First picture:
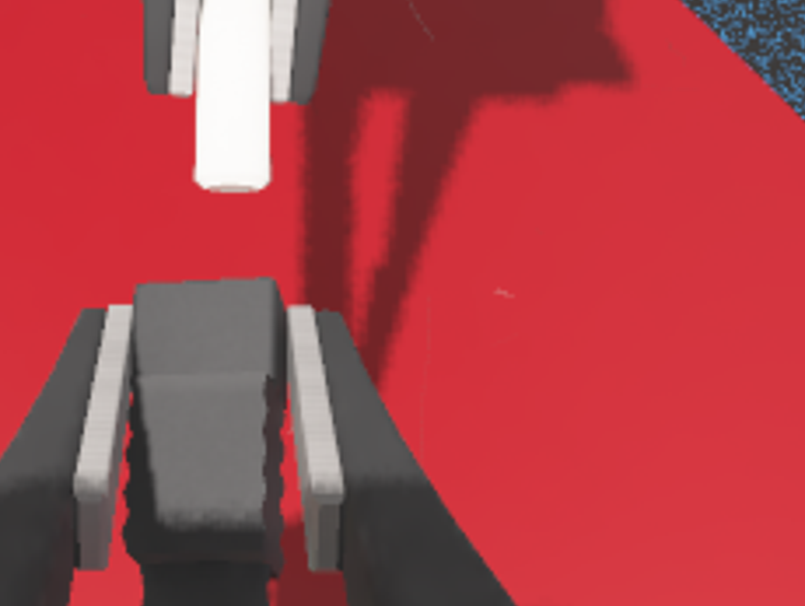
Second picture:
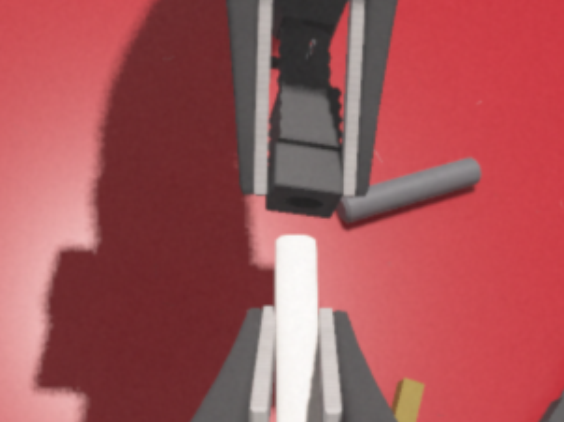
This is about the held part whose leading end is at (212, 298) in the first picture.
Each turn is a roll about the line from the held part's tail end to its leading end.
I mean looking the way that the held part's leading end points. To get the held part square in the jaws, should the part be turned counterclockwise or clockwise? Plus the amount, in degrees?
clockwise, 11°

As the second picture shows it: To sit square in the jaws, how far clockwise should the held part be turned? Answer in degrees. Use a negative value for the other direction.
-11

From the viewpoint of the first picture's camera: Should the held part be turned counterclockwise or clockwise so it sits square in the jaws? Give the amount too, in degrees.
clockwise, 11°

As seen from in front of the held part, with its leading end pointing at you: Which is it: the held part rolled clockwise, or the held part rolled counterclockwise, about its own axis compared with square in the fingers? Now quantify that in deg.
clockwise, 11°
